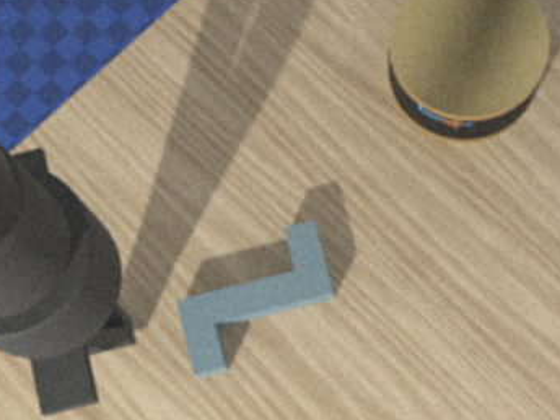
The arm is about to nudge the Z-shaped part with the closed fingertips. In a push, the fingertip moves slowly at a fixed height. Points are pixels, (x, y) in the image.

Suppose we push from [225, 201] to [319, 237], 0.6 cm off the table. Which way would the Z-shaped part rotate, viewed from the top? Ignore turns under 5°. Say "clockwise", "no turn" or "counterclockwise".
clockwise
